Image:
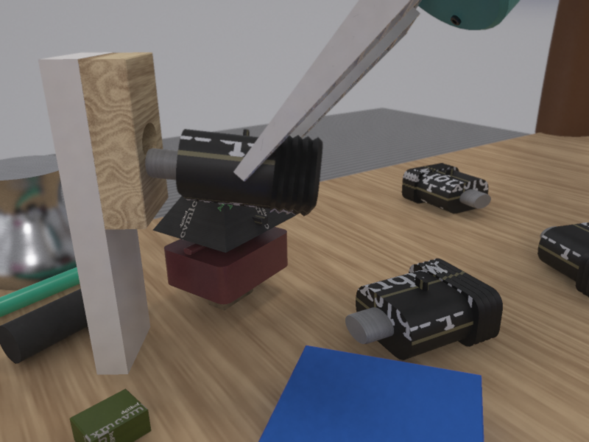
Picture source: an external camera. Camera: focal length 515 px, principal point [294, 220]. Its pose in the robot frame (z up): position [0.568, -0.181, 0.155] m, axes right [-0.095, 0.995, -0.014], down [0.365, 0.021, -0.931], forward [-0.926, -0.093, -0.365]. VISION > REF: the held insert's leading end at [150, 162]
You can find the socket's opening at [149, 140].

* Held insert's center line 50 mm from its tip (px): [273, 176]
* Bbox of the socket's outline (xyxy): [142, 122, 156, 159]
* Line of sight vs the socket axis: 74°
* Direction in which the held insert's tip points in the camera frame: [-0.99, -0.10, -0.05]
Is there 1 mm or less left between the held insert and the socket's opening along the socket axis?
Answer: Yes
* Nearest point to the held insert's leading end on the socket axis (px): [152, 140]
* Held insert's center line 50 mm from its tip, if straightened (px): [274, 161]
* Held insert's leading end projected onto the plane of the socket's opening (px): [148, 162]
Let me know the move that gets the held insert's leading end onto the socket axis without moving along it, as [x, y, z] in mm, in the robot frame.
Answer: [-5.6, -0.5, 7.8]
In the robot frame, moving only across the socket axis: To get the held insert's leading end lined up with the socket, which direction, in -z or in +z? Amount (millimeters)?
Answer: +z, 7.8 mm
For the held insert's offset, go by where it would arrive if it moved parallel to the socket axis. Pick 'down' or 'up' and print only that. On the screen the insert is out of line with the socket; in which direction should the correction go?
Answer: up
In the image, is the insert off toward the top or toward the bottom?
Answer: Bottom
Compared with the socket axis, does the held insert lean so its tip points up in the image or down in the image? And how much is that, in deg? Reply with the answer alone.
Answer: Up, 7°
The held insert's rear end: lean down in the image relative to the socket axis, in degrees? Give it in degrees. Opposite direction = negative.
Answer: 7
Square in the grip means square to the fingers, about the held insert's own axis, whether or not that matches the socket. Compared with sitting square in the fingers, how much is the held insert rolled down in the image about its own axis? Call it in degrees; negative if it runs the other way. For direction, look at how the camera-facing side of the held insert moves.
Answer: -7
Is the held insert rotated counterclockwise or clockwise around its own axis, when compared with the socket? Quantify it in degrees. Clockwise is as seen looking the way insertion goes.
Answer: Clockwise, 26°
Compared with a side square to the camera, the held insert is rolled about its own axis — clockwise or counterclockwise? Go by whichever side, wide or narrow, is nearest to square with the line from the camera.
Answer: Clockwise
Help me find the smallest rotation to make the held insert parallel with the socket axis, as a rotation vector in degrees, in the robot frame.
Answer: [7, 1, 0]
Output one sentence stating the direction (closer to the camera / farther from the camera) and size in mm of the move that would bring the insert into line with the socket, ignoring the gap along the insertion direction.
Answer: Move it 3.7 mm farther from the camera.
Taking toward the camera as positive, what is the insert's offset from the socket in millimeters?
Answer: 3.7 mm
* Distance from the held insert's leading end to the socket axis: 9.6 mm
